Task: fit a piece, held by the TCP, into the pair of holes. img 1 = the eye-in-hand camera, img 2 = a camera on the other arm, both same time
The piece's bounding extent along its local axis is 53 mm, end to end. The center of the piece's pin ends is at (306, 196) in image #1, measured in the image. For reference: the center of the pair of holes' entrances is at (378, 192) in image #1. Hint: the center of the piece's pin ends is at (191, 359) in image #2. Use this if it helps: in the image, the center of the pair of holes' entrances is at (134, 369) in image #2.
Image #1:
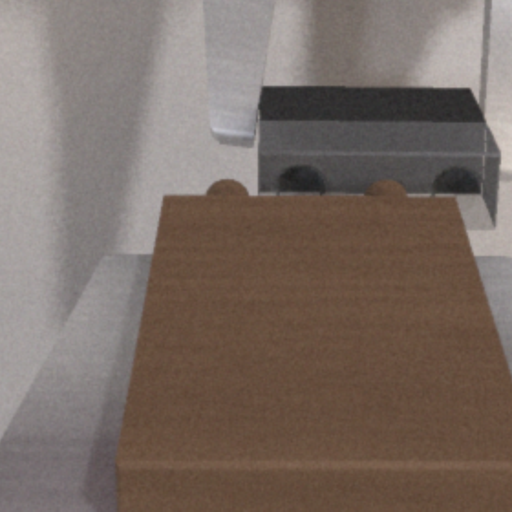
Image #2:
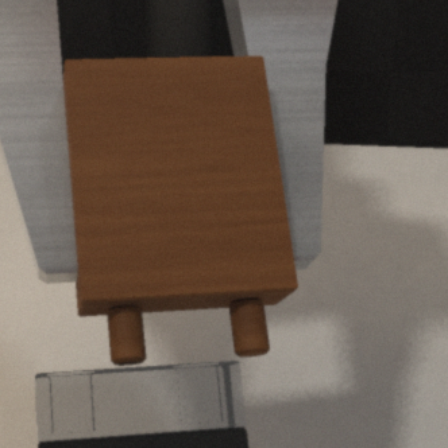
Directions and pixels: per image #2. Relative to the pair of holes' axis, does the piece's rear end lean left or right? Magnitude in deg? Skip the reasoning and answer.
1° left

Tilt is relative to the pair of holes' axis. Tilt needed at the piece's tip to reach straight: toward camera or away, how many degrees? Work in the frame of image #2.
Away, 3°

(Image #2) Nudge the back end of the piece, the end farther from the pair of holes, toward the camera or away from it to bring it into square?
Toward the camera
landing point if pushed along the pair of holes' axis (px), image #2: (192, 365)
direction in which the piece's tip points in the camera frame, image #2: [0.08, 0.96, -0.28]

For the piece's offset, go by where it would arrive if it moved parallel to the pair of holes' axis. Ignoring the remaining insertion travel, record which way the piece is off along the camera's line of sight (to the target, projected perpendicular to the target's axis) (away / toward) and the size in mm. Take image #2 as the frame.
Away, 1.8 mm
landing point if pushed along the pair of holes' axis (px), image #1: (306, 192)
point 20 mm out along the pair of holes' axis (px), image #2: (125, 249)
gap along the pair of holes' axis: 1.1 mm
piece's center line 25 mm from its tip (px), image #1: (313, 316)
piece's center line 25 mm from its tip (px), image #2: (175, 215)

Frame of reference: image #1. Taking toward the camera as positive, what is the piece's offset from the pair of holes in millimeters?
1.3 mm
